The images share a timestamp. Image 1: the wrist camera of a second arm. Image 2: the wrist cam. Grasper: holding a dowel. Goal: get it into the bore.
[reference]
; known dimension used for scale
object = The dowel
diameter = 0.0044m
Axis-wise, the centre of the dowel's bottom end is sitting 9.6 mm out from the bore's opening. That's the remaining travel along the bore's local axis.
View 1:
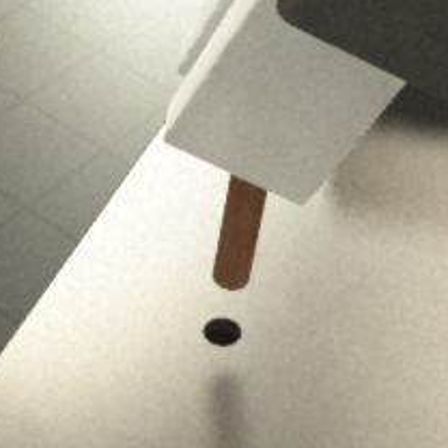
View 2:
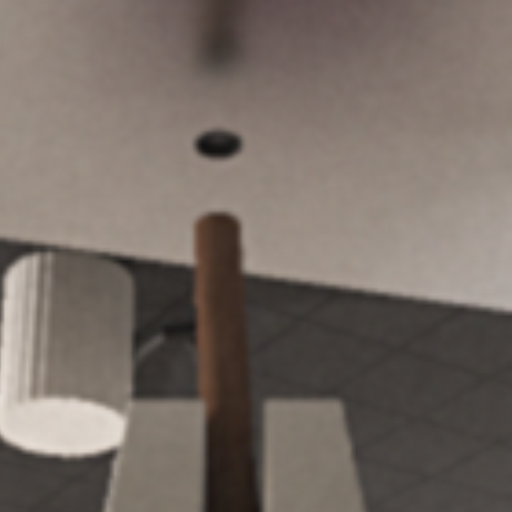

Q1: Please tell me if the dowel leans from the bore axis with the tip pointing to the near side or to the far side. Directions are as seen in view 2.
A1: Far side

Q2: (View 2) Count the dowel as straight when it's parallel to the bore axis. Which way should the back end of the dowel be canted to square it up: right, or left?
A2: It should be canted left.

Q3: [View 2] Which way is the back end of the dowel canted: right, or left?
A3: It's canted right.

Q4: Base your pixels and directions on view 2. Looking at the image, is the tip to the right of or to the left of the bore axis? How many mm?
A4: 0 mm

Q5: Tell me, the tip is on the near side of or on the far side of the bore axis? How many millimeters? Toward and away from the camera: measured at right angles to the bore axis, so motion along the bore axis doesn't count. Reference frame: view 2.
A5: 0 mm
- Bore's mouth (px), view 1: x=222, y=331
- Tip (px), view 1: x=230, y=276
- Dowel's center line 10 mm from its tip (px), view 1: x=242, y=217
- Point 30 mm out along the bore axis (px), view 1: x=237, y=144
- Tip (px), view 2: x=217, y=226
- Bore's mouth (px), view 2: x=218, y=145
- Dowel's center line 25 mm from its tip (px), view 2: x=229, y=463
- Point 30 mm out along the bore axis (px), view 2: x=218, y=426
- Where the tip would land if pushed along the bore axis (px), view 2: x=217, y=142
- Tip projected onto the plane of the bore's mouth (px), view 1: x=226, y=331

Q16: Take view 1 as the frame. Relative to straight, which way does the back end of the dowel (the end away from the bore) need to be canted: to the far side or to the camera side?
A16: Far side

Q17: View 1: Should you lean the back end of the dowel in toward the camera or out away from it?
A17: away
